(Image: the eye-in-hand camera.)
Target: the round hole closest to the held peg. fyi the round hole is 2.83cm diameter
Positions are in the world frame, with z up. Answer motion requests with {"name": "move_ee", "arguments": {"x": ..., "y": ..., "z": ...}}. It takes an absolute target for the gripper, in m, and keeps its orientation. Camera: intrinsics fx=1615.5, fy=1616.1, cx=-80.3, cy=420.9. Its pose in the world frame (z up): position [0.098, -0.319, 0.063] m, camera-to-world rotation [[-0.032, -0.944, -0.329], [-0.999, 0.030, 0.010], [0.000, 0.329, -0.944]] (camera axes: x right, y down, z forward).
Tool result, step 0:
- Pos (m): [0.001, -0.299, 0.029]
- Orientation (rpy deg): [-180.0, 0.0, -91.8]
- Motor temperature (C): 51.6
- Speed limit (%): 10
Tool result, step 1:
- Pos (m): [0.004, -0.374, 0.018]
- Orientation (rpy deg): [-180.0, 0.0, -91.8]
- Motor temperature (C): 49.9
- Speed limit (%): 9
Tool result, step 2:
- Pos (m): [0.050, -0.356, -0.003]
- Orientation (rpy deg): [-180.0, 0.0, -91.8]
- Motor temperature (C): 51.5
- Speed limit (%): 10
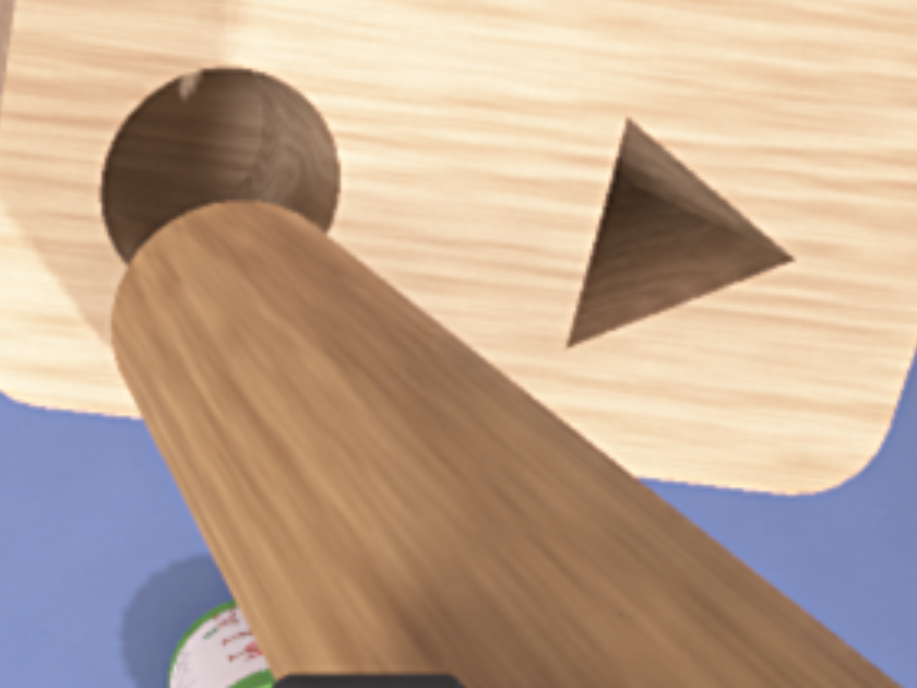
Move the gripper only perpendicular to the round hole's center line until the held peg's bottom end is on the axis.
{"name": "move_ee", "arguments": {"x": 0.063, "y": -0.357, "z": -0.003}}
